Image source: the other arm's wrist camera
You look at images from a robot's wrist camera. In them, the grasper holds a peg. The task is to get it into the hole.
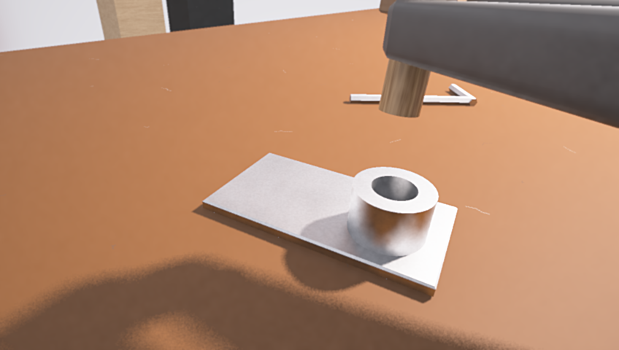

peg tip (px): (398, 111)
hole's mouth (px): (394, 187)
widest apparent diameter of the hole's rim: 48 px
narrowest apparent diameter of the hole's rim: 24 px
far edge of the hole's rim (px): (396, 176)
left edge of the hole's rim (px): (371, 183)
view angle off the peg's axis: 78.8°
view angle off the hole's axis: 59.3°
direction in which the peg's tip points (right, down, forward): [-0.14, 0.91, 0.39]
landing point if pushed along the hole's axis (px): (384, 184)
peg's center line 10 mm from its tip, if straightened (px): (405, 76)
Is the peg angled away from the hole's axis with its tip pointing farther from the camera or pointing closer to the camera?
closer
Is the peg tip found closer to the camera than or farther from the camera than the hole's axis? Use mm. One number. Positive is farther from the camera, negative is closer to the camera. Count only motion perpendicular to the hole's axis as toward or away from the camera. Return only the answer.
0.8
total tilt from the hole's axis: 8.5°
